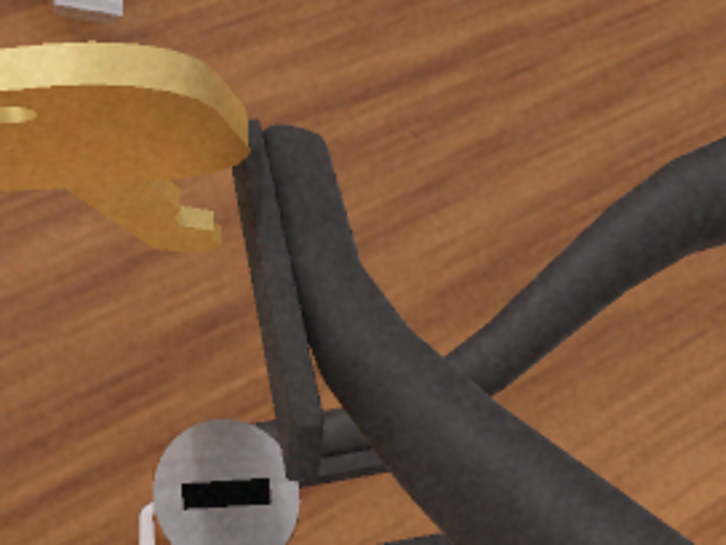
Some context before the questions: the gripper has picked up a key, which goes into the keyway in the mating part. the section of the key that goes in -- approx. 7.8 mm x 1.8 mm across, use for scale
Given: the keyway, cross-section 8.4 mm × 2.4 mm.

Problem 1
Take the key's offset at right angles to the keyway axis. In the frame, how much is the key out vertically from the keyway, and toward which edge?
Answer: 23 mm, toward the top edge
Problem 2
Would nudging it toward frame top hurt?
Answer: Yes
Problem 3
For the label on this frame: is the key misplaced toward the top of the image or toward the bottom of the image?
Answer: Top
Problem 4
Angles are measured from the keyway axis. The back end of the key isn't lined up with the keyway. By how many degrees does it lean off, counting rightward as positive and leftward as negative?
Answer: -16°
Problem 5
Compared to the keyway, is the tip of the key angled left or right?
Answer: Right.
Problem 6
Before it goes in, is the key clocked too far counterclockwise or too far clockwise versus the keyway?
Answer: clockwise
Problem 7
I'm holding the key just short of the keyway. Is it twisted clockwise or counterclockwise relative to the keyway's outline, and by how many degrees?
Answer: Clockwise, 5 degrees.
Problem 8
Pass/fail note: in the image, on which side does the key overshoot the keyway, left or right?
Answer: Left
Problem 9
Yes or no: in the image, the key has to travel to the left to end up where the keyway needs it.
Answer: No
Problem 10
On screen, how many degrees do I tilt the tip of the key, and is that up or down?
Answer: 6°, down
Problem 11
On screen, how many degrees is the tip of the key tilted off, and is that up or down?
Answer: 6°, up
